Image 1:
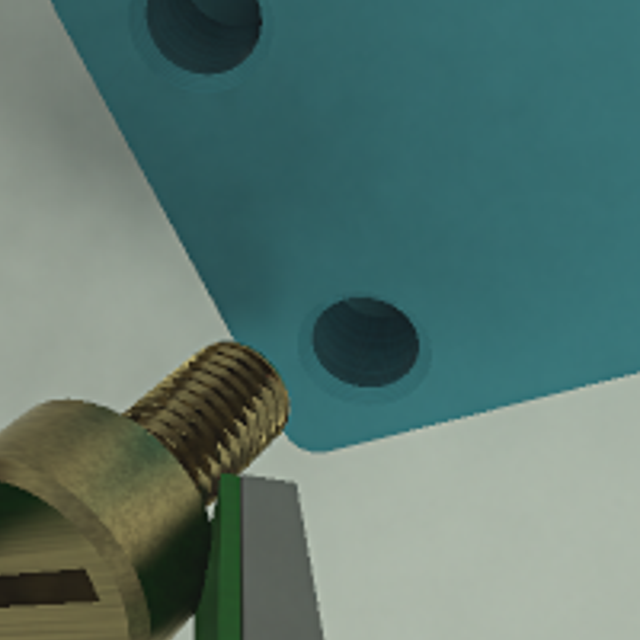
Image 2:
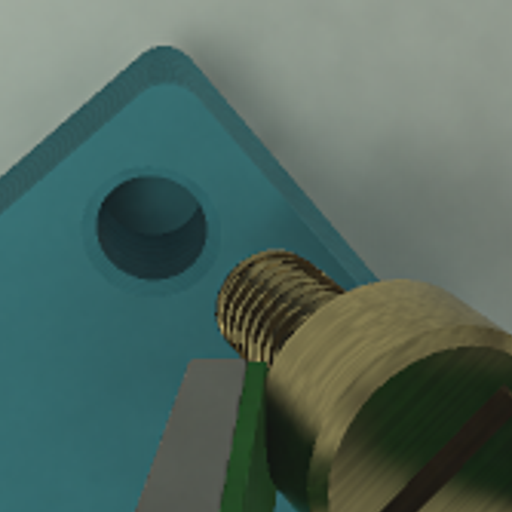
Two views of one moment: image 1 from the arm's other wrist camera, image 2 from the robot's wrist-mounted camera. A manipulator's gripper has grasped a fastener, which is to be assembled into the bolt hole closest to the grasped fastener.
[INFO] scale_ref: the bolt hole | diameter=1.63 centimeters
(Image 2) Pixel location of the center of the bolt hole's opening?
(152, 233)
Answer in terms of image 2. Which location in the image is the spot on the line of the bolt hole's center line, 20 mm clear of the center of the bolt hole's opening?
(153, 283)
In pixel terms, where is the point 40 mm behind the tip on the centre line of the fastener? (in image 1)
(67, 549)
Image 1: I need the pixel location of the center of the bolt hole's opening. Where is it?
(363, 350)
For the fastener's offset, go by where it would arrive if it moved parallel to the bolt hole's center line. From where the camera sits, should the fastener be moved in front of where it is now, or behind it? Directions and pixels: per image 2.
in front
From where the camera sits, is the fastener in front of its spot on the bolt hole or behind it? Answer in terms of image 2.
behind
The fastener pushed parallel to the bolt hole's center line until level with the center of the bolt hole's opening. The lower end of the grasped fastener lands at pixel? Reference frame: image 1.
(270, 307)
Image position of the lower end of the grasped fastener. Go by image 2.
(268, 302)
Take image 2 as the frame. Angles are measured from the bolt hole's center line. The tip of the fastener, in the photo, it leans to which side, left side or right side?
left
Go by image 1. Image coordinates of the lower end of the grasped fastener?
(240, 390)
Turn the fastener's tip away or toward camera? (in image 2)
away
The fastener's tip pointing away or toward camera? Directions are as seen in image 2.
toward
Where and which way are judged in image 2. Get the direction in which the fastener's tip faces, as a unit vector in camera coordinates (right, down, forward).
[-0.48, -0.45, 0.75]
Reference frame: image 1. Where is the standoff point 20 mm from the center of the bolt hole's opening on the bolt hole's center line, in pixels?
(345, 428)
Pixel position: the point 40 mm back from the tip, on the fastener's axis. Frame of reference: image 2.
(408, 431)
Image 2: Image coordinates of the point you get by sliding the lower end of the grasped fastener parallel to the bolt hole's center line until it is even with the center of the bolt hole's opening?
(255, 246)
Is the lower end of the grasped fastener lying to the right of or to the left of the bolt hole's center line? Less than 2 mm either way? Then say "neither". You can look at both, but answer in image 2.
Right
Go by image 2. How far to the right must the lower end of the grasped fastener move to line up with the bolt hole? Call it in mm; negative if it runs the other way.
-14.9
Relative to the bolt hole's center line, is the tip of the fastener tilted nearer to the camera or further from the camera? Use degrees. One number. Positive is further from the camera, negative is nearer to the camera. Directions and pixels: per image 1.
1
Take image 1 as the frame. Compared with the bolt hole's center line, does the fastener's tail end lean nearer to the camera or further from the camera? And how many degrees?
Nearer, 1°
